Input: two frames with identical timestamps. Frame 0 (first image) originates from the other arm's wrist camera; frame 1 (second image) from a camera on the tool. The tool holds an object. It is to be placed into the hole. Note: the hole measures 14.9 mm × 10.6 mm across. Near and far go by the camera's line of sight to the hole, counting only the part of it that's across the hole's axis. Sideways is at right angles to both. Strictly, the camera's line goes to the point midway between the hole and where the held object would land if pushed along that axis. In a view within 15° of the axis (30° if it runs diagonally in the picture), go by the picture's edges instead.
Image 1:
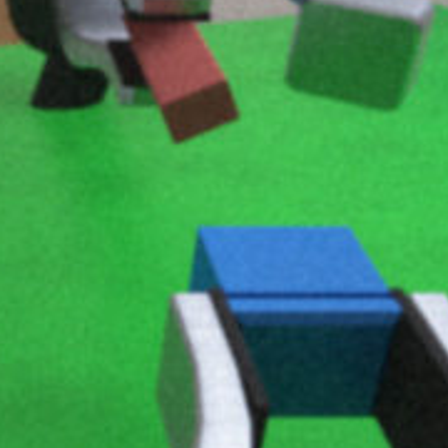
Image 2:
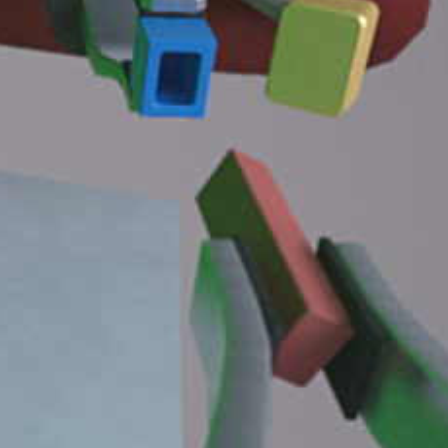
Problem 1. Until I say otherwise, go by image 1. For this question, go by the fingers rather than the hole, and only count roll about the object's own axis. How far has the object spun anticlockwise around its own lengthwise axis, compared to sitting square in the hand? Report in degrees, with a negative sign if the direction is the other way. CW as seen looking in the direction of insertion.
-25.3
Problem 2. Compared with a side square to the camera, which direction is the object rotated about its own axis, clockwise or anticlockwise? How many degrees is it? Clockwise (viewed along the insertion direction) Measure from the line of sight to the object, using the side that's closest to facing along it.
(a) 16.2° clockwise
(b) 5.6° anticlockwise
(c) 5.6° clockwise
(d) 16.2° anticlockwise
b
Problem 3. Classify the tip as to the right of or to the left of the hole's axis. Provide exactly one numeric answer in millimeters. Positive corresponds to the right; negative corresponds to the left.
2.5
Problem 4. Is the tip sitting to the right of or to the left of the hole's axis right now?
right
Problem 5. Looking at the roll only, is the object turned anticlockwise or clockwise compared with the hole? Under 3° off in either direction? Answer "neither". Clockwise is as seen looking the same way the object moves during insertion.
clockwise
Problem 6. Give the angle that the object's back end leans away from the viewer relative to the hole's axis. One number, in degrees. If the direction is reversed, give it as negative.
0.0
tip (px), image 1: (200, 112)
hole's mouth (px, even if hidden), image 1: (262, 277)
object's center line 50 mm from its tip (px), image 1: (157, 25)
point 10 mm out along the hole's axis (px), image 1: (247, 244)
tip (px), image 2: (230, 182)
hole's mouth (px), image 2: (177, 80)
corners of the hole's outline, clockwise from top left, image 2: (160, 52), (201, 53), (193, 106), (154, 105)
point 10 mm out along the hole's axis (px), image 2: (184, 95)
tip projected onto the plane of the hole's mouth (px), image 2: (179, 70)
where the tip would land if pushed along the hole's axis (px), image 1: (281, 276)
